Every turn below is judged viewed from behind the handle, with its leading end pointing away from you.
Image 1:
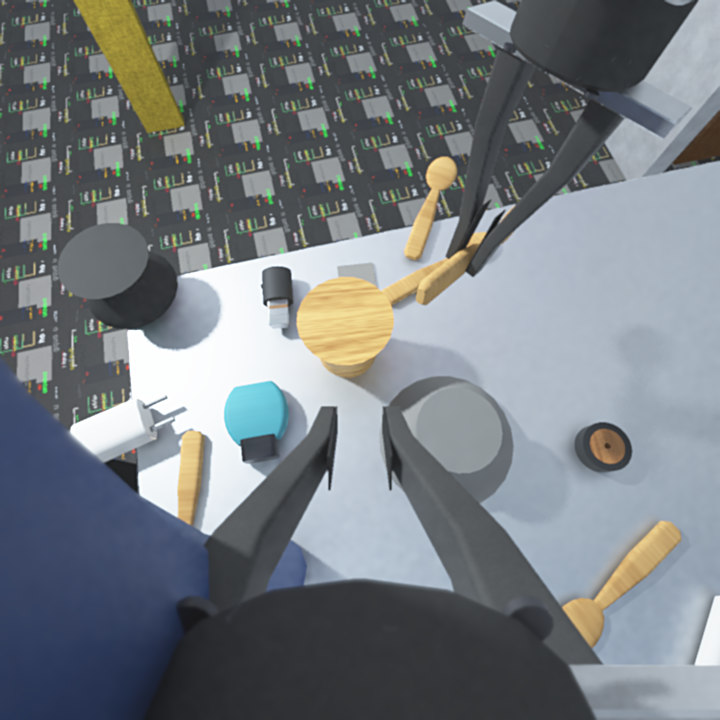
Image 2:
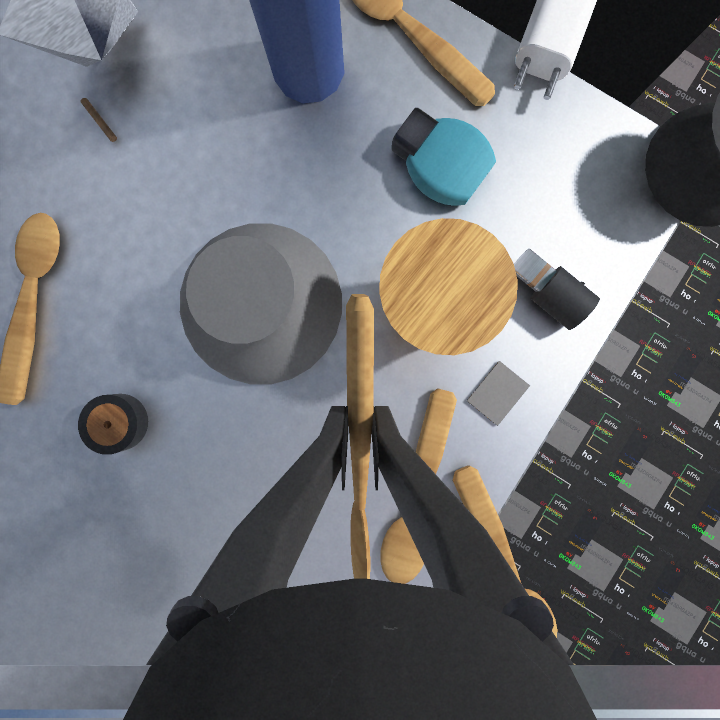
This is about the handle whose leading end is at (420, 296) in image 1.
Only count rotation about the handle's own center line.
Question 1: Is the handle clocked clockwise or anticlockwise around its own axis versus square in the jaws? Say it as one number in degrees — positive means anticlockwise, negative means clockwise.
-11.0
